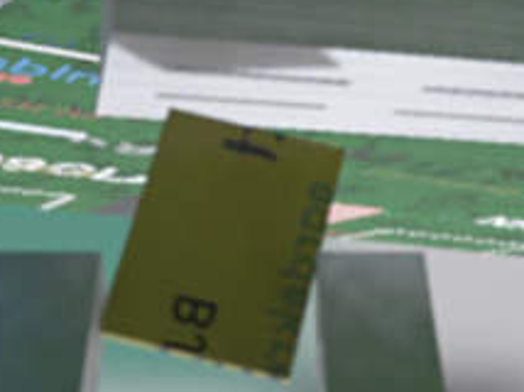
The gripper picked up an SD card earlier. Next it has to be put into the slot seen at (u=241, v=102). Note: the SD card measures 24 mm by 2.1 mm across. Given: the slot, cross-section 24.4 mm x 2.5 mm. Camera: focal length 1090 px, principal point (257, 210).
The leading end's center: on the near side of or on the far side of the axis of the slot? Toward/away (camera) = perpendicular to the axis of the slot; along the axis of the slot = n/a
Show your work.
Leading end at (257, 129), slot at (241, 102)
Gap along the axis ≈ 7.3 mm
Pushed straight in, it lands at (258, 76)
Its miss has a component of 25.9 px to the near side
Scale that way ≈ 1.92 px/mm
Offset = 25.9 / 1.92 = 13.5 mm
=> Near side
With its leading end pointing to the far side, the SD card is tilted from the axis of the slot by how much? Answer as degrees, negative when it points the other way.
15
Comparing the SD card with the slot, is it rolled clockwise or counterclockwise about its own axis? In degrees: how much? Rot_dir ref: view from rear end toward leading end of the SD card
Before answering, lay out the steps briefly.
Across its leading end, its midline runs from (169, 108) to (345, 151)
Matched to the slot, that would run from (170, 100) to (342, 158)
So it's rolled about 11° counterclockwise
=> Counterclockwise, 11°
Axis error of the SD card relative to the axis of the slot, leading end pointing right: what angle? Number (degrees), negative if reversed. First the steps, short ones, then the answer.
Leading end at (257, 129)
30 mm back along its center line: (196, 342)
If it were straight, that would be at (251, 359)
The difference has a component of 54.6 px left
At about 8.04 px/mm, that's 54.6 / 8.04 = 6.8 mm
Its rear end leans asin(6.8 / 30) = 13° that way, so its leading end points right
=> 13
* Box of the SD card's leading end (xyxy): [169, 105, 346, 154]
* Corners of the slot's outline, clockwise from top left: (158, 93), (325, 105), (321, 109), (156, 98)
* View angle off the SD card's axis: 63°
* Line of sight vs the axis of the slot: 75°
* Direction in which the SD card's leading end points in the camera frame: [0.24, -0.89, 0.39]
